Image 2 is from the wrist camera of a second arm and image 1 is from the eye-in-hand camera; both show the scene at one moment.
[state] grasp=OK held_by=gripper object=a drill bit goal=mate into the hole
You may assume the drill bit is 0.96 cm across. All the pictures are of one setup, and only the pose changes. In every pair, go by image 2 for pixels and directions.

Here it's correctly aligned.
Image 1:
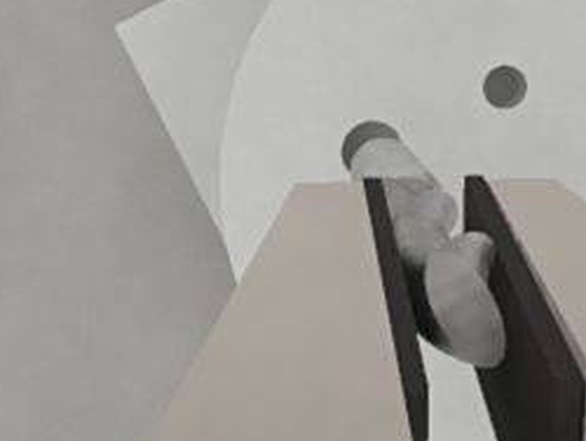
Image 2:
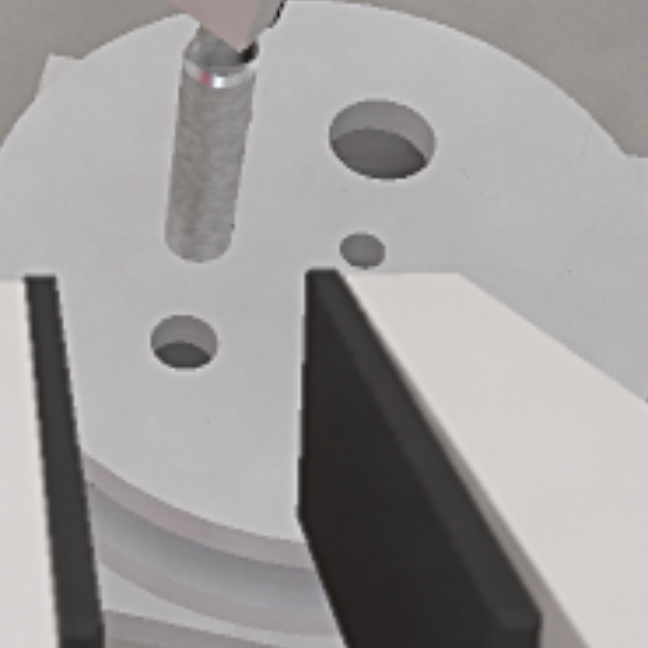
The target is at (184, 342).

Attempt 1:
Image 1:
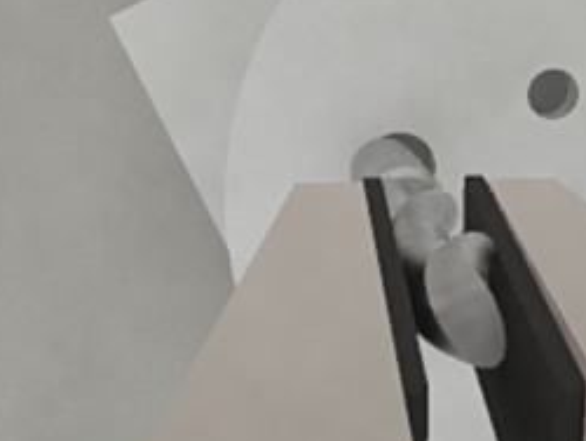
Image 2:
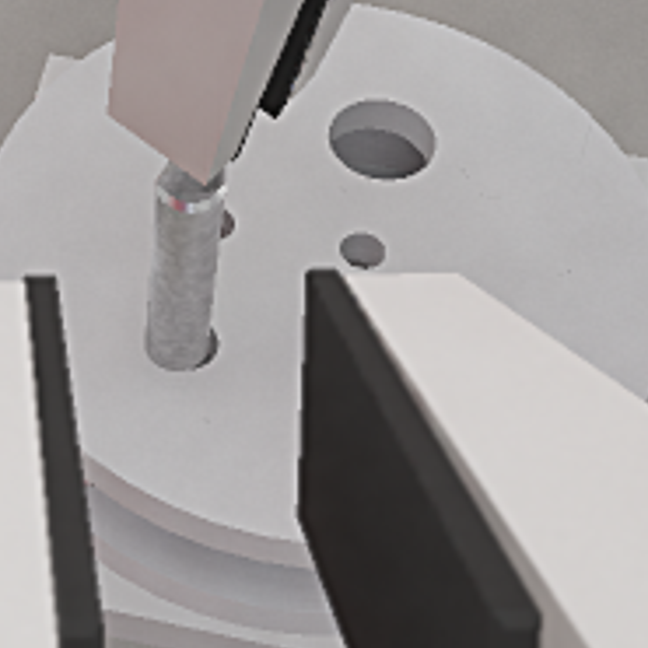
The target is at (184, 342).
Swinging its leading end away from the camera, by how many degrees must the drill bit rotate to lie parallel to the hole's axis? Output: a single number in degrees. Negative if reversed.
2
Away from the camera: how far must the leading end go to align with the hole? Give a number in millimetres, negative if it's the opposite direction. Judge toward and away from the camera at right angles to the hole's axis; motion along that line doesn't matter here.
2.2
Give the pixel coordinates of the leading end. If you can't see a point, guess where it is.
(176, 349)
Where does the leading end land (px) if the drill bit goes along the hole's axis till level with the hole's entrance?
(175, 352)
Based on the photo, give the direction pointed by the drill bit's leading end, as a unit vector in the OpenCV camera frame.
[0.03, 0.62, 0.78]
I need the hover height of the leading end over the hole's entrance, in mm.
0.8 mm

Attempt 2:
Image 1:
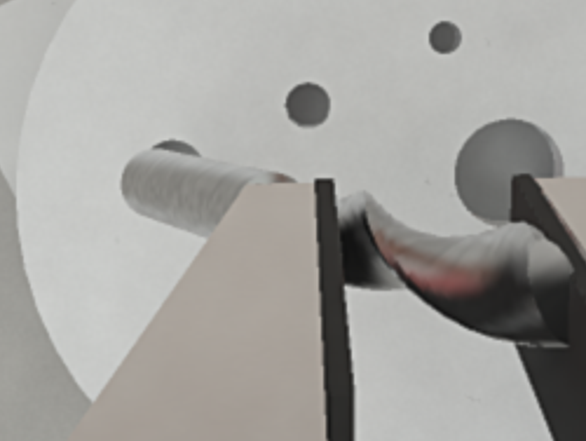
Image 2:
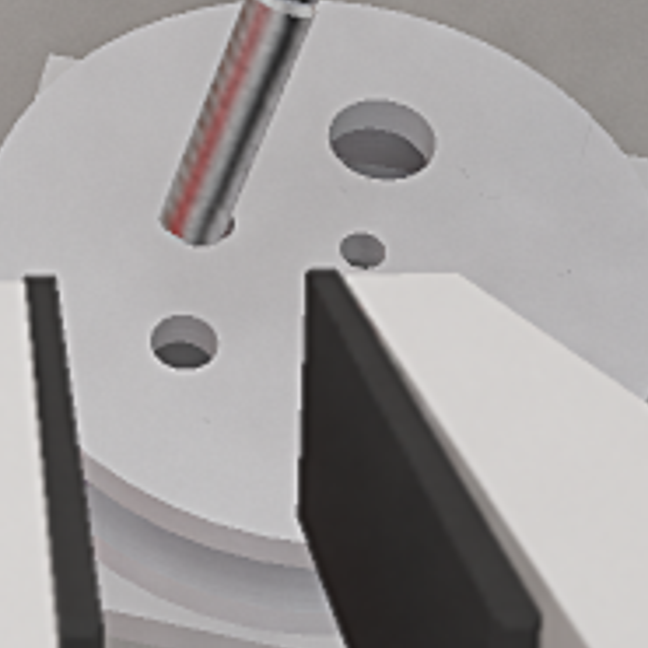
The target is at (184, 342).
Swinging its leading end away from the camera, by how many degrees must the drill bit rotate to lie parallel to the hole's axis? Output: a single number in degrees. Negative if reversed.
25
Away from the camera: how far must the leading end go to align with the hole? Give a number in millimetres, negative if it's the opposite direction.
-0.7
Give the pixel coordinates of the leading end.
(187, 232)
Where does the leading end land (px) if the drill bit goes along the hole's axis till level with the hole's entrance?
(175, 337)
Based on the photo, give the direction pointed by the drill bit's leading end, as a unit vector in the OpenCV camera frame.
[-0.29, 0.82, 0.49]
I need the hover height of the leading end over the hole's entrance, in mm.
25.7 mm

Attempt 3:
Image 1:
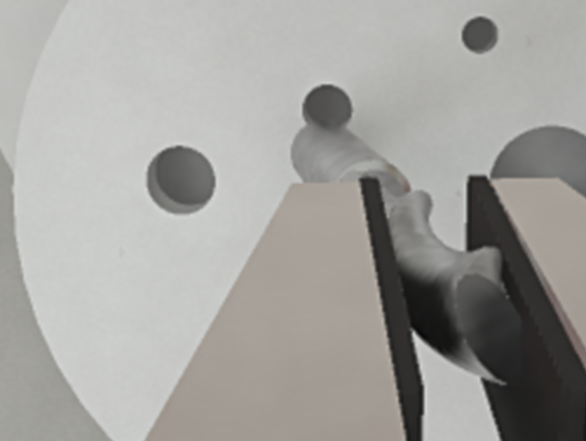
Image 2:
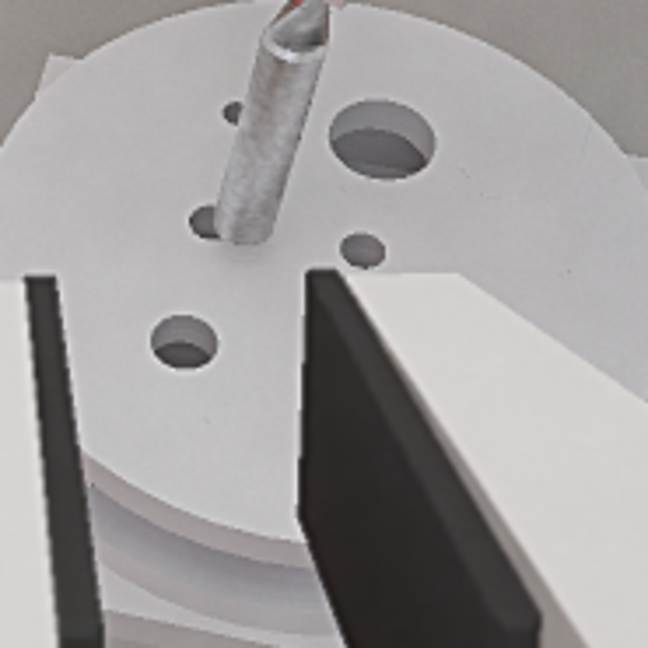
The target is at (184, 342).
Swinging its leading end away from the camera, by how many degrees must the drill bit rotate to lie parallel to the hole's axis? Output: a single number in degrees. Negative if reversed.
10
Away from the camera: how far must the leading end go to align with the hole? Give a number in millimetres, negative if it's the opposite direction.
-20.9
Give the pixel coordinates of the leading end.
(241, 229)
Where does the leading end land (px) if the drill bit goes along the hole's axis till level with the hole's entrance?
(239, 242)
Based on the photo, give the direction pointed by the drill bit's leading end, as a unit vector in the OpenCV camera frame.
[-0.11, 0.70, 0.70]
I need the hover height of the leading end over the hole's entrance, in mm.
3.3 mm
